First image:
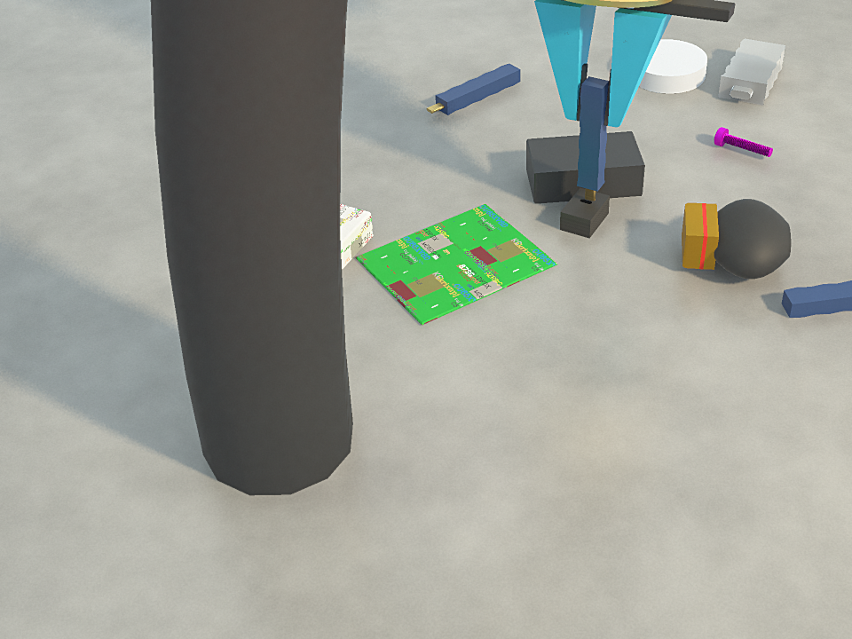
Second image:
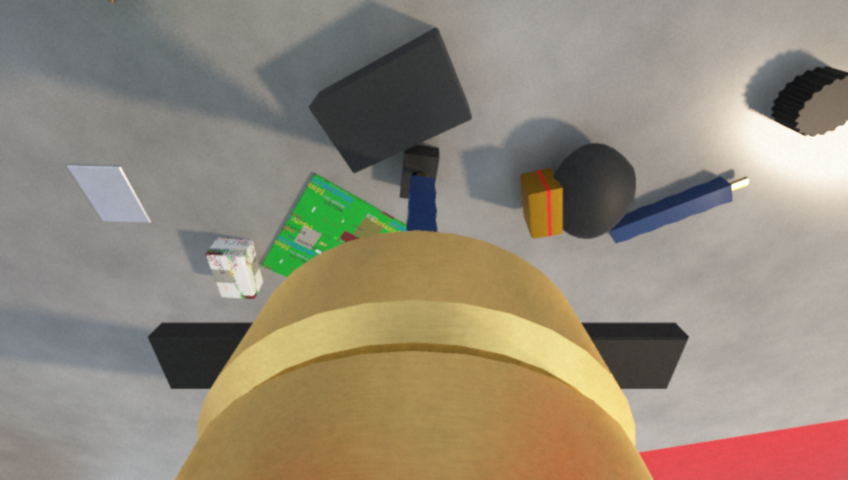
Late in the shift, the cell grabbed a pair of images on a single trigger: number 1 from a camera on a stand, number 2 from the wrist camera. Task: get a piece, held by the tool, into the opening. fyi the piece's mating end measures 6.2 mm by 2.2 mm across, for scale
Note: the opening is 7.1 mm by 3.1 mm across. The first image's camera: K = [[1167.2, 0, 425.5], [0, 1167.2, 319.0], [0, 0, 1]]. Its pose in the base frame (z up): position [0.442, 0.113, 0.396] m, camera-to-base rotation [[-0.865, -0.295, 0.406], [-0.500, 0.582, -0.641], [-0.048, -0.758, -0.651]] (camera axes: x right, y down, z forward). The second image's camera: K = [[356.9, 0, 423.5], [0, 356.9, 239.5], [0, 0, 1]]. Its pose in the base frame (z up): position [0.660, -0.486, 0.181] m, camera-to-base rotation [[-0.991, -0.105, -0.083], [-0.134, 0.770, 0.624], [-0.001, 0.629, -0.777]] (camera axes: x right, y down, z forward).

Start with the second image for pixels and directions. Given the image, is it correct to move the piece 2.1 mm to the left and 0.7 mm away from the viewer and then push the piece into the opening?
Yes. It's already straight, so go ahead.
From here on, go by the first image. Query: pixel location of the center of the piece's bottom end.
(590, 199)
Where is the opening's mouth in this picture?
(585, 201)
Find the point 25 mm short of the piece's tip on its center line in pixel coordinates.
(591, 161)
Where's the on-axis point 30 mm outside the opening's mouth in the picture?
(588, 156)
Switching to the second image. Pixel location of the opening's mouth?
(418, 175)
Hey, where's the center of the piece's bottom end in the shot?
(422, 175)
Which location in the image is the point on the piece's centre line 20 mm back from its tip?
(421, 195)
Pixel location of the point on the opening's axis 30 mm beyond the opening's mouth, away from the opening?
(417, 206)
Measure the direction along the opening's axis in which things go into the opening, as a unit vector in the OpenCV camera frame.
[0.00, -0.63, 0.78]
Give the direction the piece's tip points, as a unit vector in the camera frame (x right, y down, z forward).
[0.01, -0.63, 0.78]
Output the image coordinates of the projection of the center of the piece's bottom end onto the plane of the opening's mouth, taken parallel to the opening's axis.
(422, 173)
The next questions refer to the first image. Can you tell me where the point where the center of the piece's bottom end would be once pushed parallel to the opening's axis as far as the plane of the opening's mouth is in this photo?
(589, 201)
